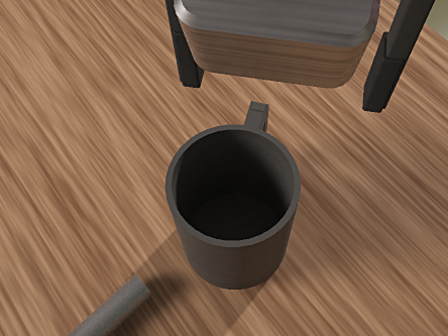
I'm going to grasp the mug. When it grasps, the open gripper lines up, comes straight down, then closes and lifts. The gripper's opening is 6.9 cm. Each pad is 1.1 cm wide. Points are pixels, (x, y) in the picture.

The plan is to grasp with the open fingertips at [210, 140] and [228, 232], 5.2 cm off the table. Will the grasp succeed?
Yes.
